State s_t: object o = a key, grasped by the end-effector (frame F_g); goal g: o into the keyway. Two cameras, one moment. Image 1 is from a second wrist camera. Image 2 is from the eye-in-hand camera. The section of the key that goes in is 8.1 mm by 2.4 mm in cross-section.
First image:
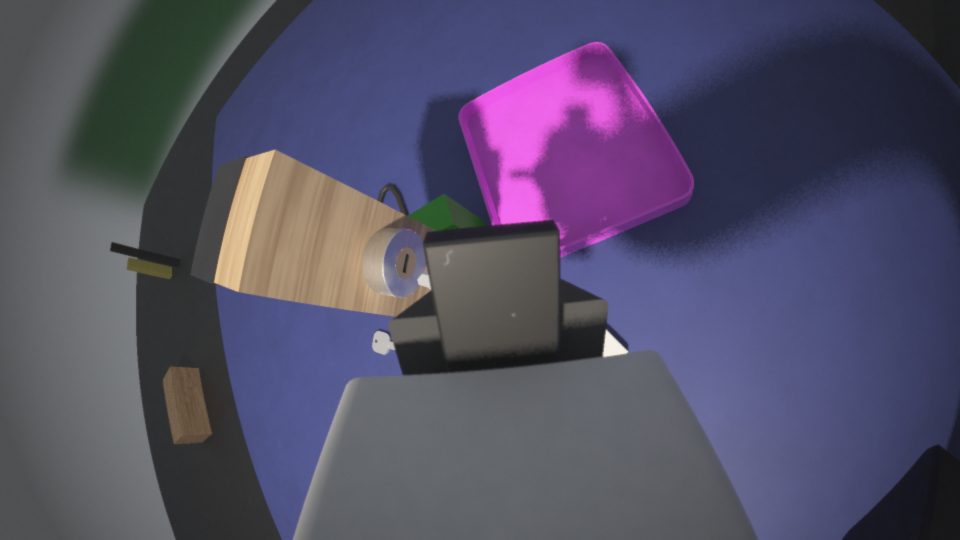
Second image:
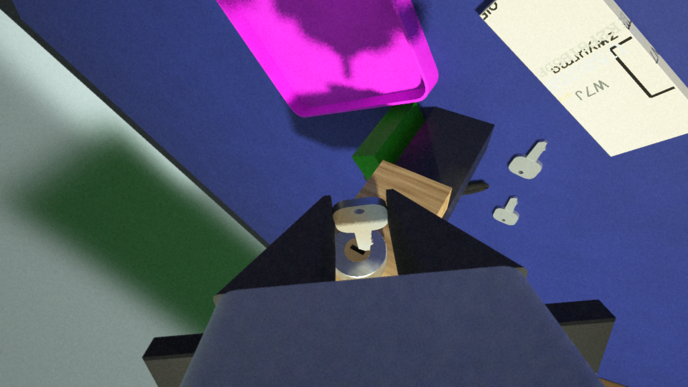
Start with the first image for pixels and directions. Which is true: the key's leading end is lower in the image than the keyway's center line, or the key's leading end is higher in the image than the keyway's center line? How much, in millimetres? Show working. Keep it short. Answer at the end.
Leading end at (419, 280), keyway at (406, 263)
Gap along the axis ≈ 9.5 mm
Pushed straight in, it lands at (402, 278)
Its miss has a component of 15.2 px down in the image
Scale that way ≈ 2.28 px/mm
Offset = 15.2 / 2.28 = 6.7 mm
So: 6.7 mm lower
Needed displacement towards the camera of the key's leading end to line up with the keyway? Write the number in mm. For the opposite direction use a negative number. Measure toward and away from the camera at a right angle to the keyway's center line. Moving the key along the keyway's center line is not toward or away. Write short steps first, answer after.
The first image: leading end at (419, 280), keyway at (406, 263)
The second image: leading end at (367, 248), keyway at (357, 249)
Let g be the gap along the axis, d the offset away from the first image's camera, and s the offset downward in the first image
s ≈ 6.7 mm
In the first image it looks 6.6 mm out along the axis: 0.78 g + 0.63 d - 0.02 s = 6.6
In the second image it looks 4.8 mm across the axis (right is positive): 0.59 d + 0.81 s = 4.8
Solving: g = 9.5 mm, d = -1.1 mm
So: -1.1
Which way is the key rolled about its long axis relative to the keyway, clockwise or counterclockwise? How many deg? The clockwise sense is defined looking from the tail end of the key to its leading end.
37 degrees counterclockwise
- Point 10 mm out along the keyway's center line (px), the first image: (424, 265)
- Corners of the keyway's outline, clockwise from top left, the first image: (406, 253), (409, 254), (406, 273), (402, 272)
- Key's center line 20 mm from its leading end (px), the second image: (363, 229)
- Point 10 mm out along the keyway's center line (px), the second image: (356, 240)
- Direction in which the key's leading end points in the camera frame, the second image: [0.14, 0.55, 0.82]
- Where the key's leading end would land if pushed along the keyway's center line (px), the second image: (368, 256)
